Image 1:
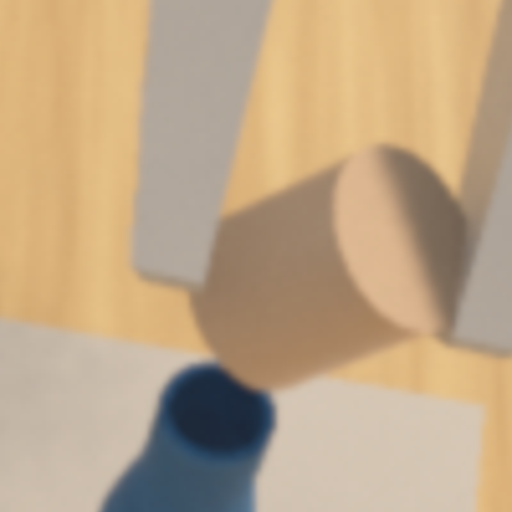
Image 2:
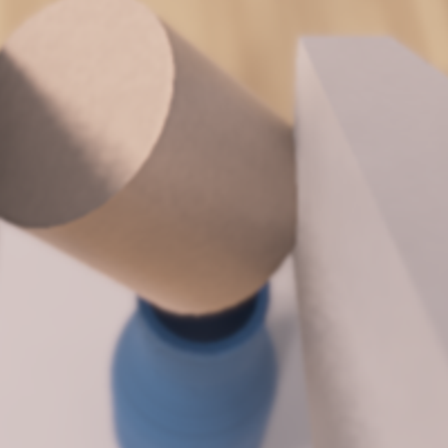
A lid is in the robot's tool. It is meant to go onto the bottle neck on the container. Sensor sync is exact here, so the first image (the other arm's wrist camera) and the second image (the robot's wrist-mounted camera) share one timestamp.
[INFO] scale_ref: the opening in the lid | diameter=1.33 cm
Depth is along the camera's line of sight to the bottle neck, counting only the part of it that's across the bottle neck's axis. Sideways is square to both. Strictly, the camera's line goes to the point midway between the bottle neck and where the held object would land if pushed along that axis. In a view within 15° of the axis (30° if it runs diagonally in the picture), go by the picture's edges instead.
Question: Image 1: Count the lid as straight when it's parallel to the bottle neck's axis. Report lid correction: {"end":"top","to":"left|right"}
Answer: {"end":"top","to":"left"}
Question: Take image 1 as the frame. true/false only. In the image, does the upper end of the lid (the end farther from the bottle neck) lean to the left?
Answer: false
